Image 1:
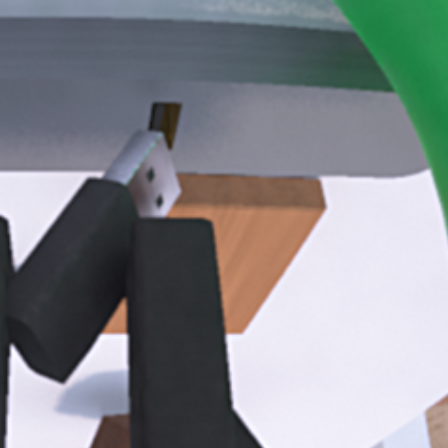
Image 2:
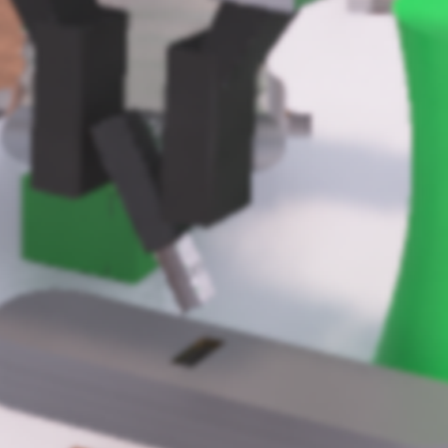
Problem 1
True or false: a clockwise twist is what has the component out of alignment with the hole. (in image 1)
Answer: False
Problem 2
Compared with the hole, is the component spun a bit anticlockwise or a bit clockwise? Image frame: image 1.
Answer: anticlockwise
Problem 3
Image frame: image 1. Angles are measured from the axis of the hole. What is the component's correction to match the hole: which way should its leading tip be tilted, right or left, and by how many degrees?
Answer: Left, 30 degrees
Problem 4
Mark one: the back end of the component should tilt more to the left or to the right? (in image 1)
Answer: right
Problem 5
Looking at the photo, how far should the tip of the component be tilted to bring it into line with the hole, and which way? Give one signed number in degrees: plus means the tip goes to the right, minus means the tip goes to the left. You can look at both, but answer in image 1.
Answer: -30°
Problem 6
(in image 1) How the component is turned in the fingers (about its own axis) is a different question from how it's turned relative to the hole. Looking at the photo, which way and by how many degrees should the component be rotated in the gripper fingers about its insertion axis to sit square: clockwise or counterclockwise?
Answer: clockwise, 23°
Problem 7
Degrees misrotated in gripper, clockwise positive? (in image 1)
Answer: -23°
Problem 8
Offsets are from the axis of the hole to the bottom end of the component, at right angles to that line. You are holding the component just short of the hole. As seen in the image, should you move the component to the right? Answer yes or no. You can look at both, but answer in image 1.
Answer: Yes
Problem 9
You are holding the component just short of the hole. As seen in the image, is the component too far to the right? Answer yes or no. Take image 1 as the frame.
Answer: No
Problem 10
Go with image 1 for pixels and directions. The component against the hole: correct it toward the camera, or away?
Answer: away
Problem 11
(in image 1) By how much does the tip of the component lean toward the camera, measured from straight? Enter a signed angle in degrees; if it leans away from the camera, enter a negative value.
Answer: -10°
